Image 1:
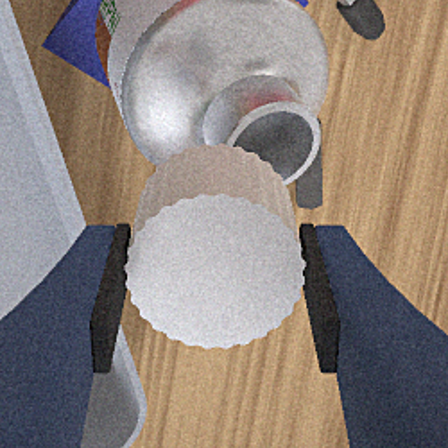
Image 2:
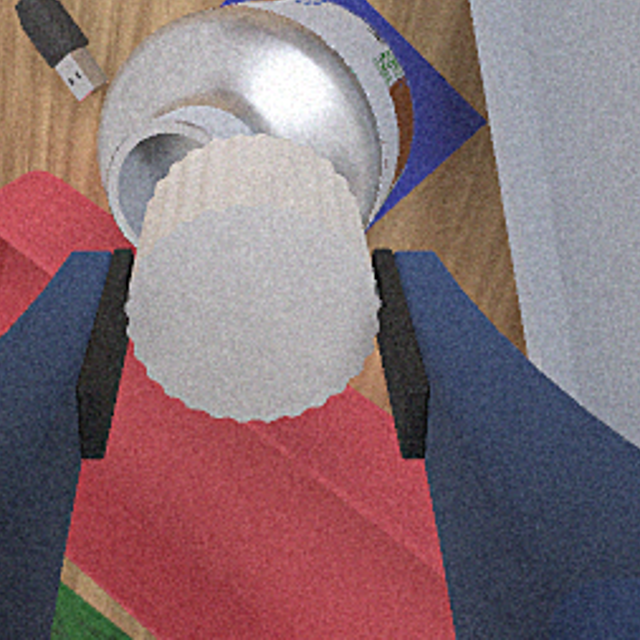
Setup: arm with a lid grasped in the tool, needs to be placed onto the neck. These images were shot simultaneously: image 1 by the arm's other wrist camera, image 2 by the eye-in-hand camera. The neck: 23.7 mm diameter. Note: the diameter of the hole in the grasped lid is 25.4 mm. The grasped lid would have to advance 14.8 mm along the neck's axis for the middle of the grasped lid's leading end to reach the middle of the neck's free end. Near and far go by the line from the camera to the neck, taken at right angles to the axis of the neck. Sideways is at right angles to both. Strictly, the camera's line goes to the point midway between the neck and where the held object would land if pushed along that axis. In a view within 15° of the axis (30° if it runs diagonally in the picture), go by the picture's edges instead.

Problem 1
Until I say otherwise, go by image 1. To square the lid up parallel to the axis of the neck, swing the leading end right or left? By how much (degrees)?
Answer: 12 degrees left
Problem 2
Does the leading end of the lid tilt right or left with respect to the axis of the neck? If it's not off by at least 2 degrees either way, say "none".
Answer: right
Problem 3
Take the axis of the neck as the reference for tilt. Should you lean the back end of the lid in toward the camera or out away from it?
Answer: away
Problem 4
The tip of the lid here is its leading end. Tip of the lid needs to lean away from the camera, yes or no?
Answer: No
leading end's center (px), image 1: (215, 214)
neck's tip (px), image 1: (272, 150)
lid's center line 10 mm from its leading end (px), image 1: (215, 243)
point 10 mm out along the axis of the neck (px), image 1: (292, 177)
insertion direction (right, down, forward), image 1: [-0.32, -0.46, 0.83]
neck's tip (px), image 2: (173, 194)
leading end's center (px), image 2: (252, 233)
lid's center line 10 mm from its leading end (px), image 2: (252, 274)
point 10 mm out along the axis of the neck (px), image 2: (145, 212)
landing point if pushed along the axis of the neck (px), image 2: (284, 202)
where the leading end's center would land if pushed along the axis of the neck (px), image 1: (192, 168)
